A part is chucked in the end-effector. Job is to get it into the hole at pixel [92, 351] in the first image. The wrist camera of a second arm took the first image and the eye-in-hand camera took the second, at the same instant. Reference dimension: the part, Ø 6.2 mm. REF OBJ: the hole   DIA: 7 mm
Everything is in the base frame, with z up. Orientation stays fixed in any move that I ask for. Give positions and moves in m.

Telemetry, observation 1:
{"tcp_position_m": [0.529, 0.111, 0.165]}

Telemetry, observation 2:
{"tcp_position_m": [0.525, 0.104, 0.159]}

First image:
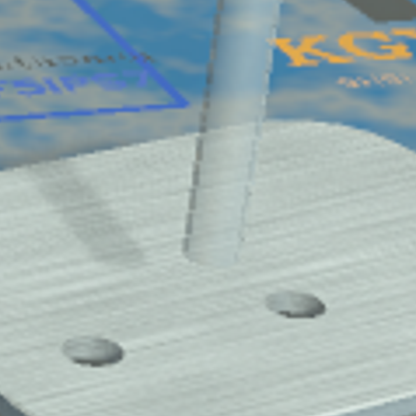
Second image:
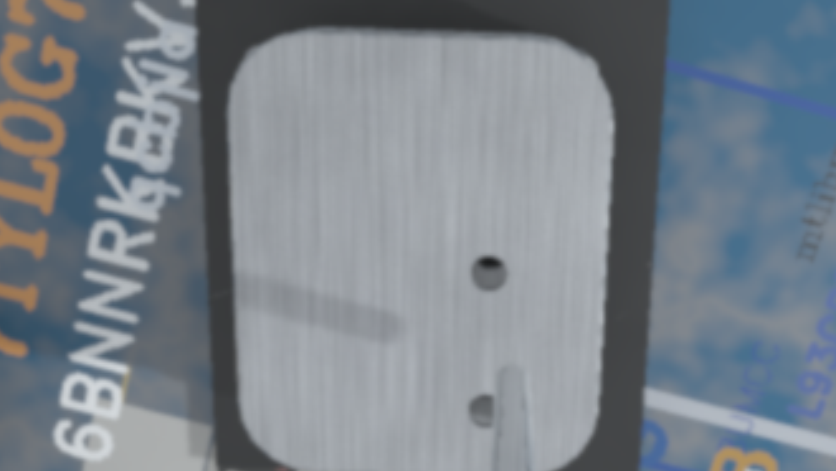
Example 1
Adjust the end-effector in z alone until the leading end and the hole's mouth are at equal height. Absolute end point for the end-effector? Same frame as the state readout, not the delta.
[0.525, 0.104, 0.147]

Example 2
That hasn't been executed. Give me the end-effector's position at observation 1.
[0.529, 0.111, 0.165]
